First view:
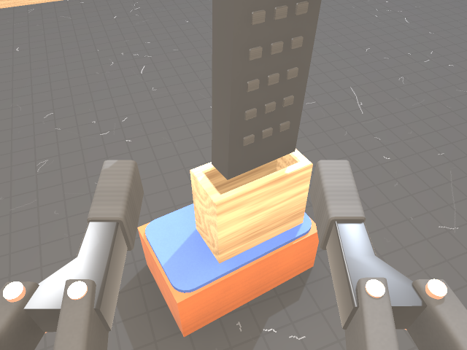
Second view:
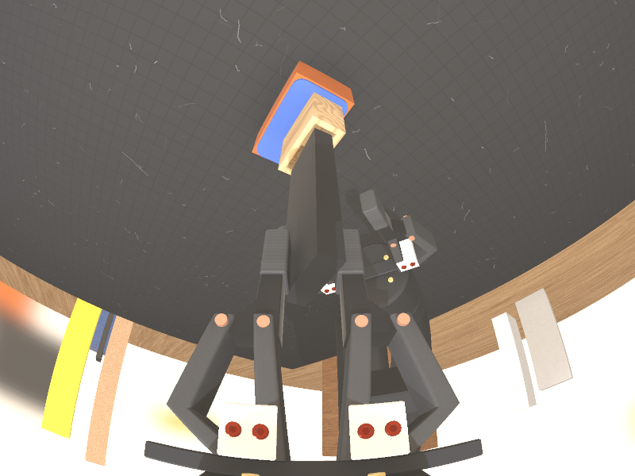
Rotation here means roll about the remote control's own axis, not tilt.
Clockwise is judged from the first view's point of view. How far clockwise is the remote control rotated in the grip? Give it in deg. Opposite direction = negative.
26
